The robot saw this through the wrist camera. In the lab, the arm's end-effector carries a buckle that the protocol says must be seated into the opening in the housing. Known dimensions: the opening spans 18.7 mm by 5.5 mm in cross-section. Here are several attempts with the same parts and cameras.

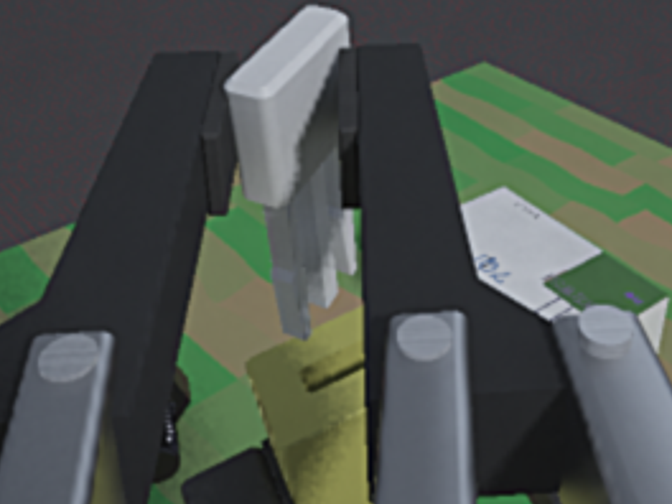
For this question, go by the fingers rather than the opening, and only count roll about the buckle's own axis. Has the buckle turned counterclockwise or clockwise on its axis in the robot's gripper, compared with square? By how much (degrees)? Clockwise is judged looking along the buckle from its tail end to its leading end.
29 degrees clockwise

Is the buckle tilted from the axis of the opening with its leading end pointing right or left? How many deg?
5 degrees left

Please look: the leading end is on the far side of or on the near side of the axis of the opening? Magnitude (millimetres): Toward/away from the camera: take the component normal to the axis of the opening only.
2.1 mm to the far side

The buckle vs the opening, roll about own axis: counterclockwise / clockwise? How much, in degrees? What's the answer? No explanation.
40 degrees counterclockwise

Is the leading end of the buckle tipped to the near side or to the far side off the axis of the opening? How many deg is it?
3 degrees to the far side

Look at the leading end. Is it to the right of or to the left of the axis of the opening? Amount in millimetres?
3.4 mm left
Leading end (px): (320, 298)
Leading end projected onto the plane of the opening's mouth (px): (335, 352)

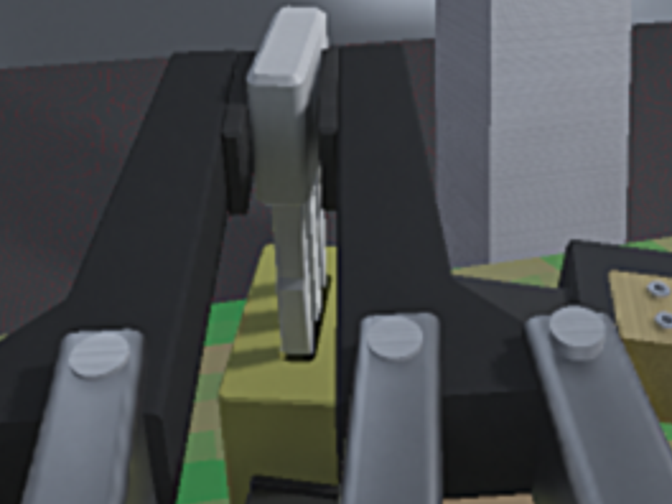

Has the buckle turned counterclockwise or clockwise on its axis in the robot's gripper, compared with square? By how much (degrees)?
7 degrees clockwise

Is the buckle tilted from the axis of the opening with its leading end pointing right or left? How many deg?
0 degrees

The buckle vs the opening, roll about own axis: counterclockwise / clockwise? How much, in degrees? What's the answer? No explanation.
0 degrees

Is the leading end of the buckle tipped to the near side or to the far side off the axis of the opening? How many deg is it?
0 degrees

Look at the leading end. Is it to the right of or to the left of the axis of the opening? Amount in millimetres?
0.1 mm left
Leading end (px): (305, 314)
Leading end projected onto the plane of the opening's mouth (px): (305, 315)

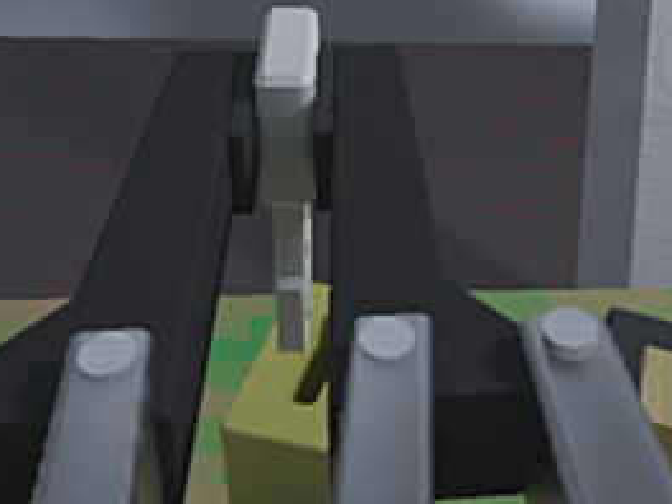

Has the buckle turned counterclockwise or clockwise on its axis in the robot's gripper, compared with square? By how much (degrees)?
0 degrees

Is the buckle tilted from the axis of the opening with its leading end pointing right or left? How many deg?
2 degrees left

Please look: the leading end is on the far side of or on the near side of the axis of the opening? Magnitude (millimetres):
2.4 mm to the near side

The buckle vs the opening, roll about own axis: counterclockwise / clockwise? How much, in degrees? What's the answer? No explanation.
18 degrees counterclockwise

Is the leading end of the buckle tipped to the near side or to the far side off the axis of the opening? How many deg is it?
1 degree to the far side

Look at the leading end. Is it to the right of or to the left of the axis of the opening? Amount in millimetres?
3.1 mm left
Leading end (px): (295, 313)
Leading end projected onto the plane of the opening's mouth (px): (298, 370)

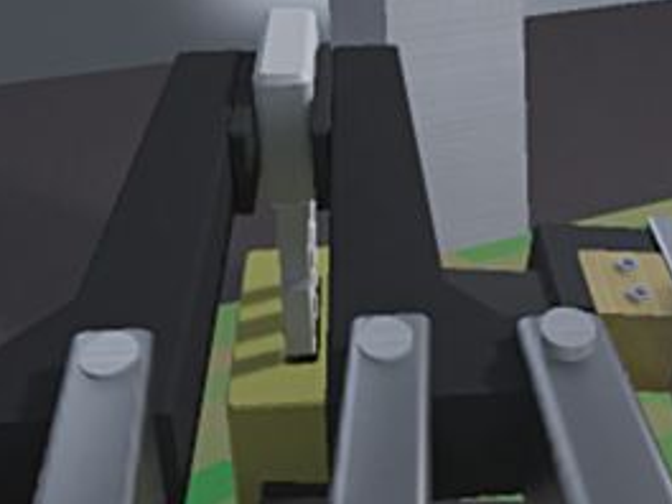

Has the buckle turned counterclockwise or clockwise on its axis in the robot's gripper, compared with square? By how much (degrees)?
0 degrees

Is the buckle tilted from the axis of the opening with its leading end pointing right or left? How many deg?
0 degrees

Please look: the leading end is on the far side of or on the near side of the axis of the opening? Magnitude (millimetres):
0.2 mm to the far side

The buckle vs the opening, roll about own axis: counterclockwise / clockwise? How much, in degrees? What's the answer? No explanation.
0 degrees

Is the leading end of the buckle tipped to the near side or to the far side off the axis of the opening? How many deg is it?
0 degrees

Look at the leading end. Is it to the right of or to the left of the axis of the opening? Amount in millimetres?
0.0 mm
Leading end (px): (302, 315)
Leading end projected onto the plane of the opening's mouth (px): (302, 316)

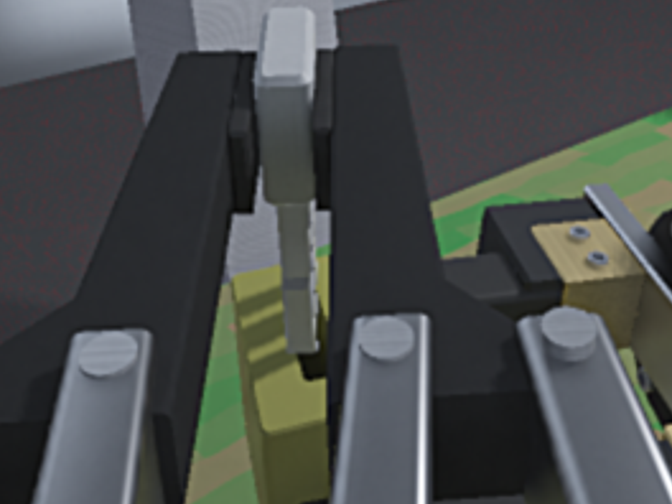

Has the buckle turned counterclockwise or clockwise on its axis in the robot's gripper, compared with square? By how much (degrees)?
1 degree counterclockwise

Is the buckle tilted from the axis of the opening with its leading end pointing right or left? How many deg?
0 degrees

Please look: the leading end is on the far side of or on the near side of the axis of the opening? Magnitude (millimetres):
3.7 mm to the far side

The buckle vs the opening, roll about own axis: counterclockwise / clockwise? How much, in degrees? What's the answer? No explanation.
12 degrees clockwise

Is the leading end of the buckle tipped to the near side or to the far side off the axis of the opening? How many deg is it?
0 degrees

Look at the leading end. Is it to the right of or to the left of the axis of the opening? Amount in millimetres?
0.9 mm left
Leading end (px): (302, 313)
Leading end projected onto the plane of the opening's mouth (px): (302, 314)

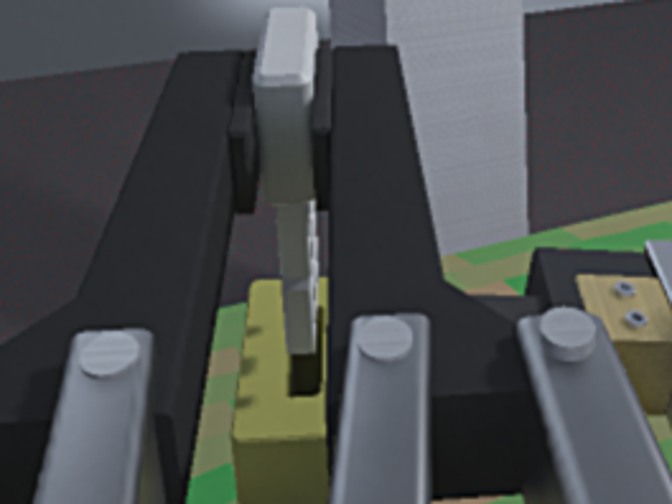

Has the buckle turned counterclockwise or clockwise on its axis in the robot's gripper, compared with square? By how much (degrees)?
0 degrees

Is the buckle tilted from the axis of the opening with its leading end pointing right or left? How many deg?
0 degrees

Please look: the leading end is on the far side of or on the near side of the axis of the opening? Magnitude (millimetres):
0.0 mm

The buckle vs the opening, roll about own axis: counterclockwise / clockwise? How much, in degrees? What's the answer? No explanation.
0 degrees

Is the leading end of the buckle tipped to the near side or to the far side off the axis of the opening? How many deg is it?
0 degrees

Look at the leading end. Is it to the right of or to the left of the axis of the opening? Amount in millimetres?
0.0 mm
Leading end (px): (303, 314)
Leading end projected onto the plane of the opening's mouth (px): (305, 348)
